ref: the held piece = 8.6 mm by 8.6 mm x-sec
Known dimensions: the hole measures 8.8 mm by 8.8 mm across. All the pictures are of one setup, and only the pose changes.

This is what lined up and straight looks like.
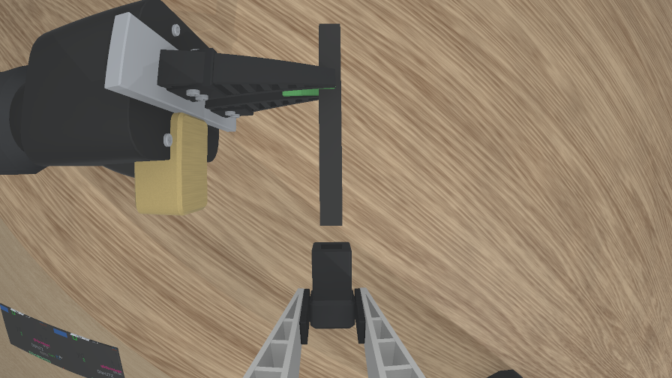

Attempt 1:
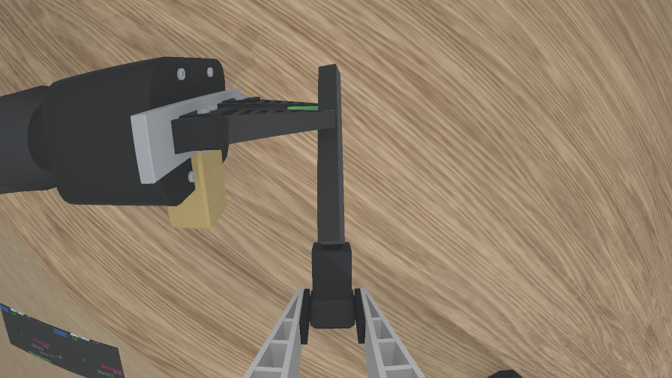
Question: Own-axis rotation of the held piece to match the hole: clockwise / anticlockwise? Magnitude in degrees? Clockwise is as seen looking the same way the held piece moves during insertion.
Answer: anticlockwise, 15 degrees
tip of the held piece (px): (331, 242)
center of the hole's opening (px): (331, 246)
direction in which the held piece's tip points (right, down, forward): [0.02, 0.95, -0.30]

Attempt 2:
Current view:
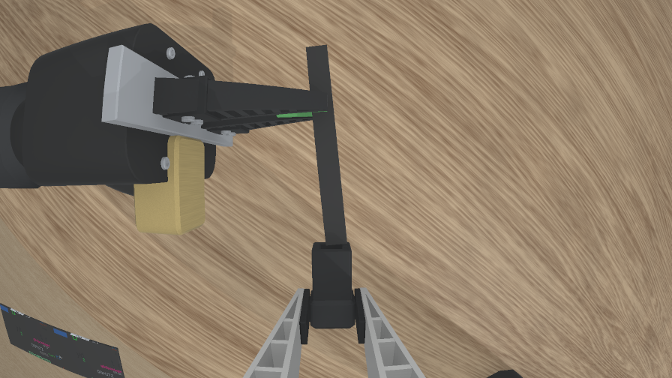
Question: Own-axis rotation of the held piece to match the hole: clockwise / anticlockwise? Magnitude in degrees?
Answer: anticlockwise, 2 degrees
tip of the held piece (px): (336, 241)
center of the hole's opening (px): (331, 246)
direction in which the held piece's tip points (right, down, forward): [0.10, 0.99, 0.08]

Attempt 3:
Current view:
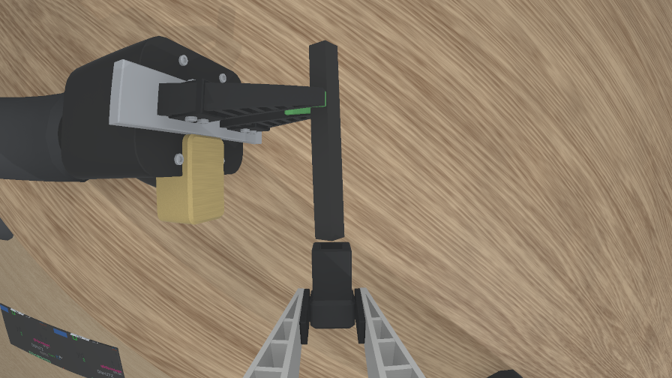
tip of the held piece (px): (329, 238)
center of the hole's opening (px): (331, 246)
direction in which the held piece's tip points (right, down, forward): [0.04, 1.00, 0.06]

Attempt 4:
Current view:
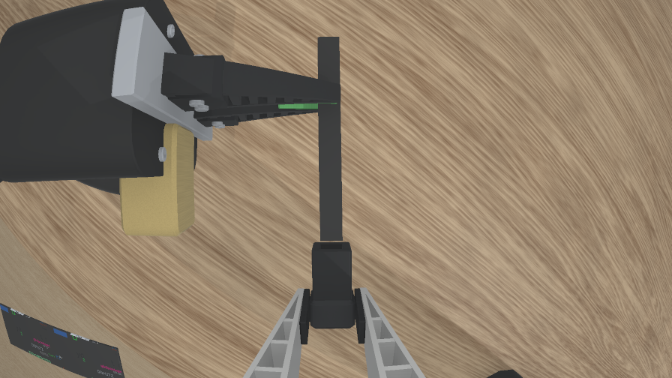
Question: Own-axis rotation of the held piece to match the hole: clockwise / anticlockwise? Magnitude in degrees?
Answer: 0 degrees
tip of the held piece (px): (331, 238)
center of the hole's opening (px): (331, 246)
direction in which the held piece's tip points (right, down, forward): [0.02, 1.00, 0.06]

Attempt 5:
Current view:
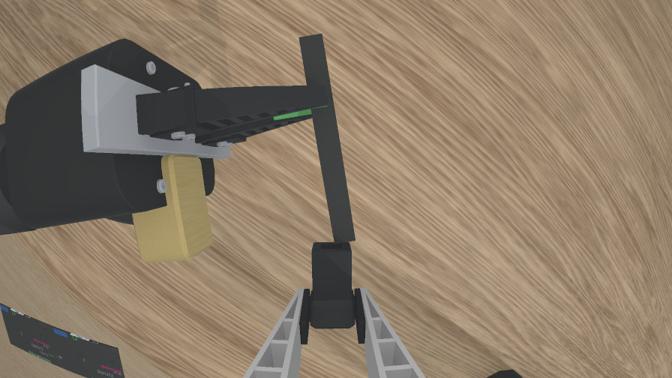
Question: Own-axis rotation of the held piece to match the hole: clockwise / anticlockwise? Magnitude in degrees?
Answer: 0 degrees
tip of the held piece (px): (344, 238)
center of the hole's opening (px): (331, 246)
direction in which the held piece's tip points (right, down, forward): [0.16, 0.95, 0.25]

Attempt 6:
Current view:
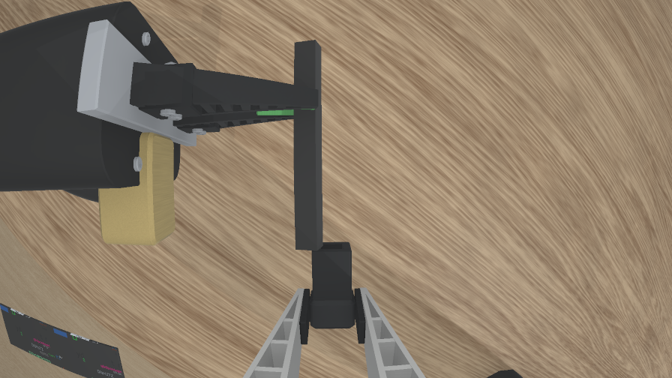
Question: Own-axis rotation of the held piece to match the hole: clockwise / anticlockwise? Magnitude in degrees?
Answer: anticlockwise, 14 degrees
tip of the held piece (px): (309, 247)
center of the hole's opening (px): (331, 246)
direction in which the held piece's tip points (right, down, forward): [0.01, 1.00, 0.06]

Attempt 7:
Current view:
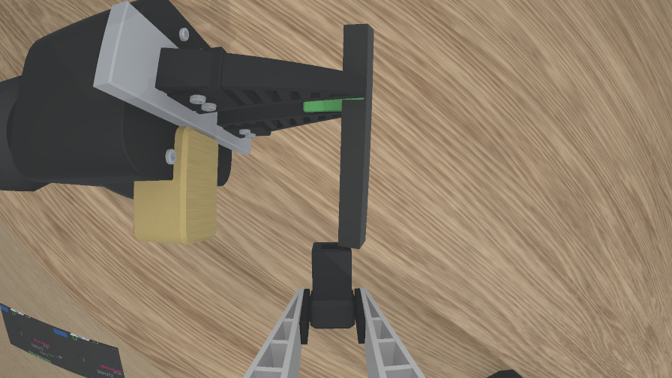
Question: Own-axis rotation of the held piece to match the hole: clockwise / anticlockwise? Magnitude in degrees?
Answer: anticlockwise, 21 degrees
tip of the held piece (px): (352, 243)
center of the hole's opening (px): (331, 246)
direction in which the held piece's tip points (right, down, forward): [-0.02, 0.96, 0.26]
